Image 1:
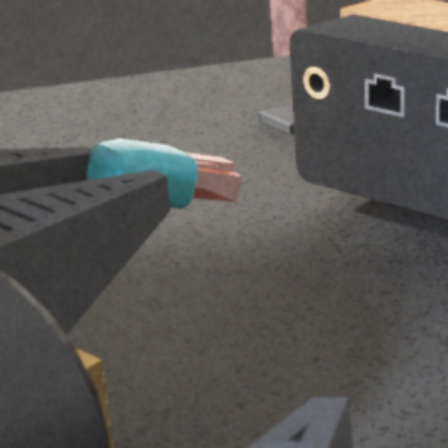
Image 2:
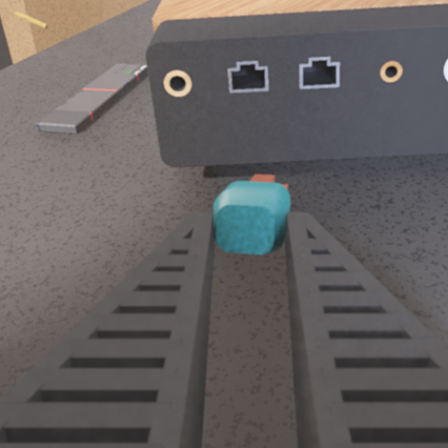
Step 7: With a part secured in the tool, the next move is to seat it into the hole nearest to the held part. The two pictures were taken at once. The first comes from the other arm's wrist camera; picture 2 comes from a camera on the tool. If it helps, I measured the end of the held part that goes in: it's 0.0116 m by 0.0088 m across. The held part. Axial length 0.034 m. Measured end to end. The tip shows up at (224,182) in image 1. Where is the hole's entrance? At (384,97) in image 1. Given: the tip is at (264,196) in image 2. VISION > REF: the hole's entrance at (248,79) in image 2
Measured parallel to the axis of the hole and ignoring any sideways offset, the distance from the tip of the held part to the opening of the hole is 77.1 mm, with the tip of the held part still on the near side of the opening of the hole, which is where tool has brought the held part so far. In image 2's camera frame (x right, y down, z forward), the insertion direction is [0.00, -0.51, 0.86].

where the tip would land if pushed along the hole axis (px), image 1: (395,108)
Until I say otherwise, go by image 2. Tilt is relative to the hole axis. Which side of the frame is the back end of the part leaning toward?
Left
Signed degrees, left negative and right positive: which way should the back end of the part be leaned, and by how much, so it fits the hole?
+8°
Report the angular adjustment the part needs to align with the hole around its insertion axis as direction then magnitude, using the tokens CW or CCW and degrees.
CCW 3
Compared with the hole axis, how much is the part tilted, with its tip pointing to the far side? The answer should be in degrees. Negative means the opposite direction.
20
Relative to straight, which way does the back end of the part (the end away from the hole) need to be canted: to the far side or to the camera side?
Far side
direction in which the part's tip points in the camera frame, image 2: [0.14, -0.18, 0.97]
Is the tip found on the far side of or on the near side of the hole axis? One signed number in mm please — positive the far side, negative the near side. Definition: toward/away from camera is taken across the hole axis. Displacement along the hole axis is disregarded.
2.4
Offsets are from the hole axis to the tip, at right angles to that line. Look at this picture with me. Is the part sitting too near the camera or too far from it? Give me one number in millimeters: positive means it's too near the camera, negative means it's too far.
-2.4 mm
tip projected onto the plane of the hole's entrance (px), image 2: (259,85)
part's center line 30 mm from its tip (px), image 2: (247,224)
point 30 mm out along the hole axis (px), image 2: (248,112)
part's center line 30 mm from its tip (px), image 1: (120,171)
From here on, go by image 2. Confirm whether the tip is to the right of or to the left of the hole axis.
right
